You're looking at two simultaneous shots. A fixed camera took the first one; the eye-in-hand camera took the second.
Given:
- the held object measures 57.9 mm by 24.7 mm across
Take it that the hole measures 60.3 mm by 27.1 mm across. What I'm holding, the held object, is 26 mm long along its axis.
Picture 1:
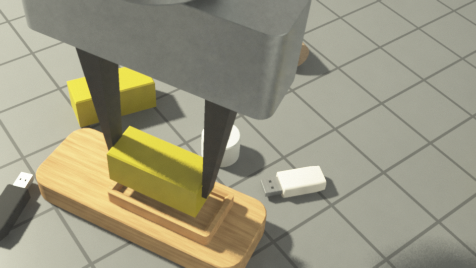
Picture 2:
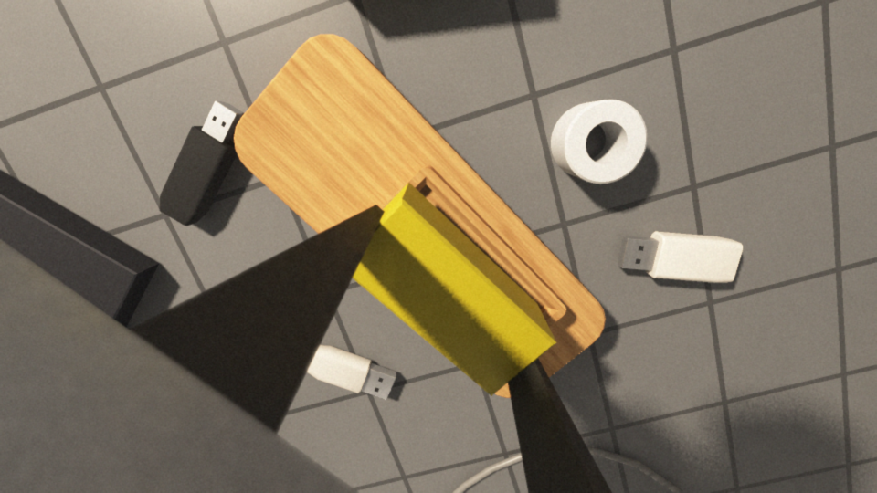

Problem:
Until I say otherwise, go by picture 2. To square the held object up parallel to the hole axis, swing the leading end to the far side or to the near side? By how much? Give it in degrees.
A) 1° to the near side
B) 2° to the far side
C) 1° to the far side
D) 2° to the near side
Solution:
B
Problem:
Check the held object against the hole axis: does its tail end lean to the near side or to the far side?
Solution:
far side
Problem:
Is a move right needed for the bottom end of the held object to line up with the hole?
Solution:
yes
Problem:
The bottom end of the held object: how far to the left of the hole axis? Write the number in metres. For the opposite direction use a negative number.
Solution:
0.004
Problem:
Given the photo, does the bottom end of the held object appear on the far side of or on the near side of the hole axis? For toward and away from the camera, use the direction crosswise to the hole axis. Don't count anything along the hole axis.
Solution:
near side
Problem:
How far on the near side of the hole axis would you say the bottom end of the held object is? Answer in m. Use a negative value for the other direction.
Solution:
0.004
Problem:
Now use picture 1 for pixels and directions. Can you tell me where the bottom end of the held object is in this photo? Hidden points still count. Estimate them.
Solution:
x=162, y=184
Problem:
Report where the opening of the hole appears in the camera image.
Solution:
x=170, y=192
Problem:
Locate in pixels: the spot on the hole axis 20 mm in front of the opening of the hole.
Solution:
x=170, y=171
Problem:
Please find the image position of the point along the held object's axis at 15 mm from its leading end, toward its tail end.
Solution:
x=161, y=168
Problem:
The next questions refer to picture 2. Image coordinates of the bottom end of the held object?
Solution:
x=448, y=270
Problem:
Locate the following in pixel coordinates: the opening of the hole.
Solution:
x=460, y=277
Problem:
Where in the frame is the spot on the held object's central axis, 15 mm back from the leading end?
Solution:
x=449, y=290
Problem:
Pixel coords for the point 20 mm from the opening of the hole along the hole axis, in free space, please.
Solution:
x=463, y=301
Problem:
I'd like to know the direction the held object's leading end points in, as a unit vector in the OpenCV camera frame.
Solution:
[0.01, -0.31, 0.95]
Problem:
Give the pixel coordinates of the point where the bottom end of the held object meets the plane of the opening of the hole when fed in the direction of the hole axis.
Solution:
x=448, y=266
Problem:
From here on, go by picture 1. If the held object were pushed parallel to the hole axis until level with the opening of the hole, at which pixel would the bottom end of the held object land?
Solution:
x=162, y=188
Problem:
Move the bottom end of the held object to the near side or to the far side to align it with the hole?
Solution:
near side
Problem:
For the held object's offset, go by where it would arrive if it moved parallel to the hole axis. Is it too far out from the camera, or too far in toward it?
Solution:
Too far out from the camera, 3 mm.
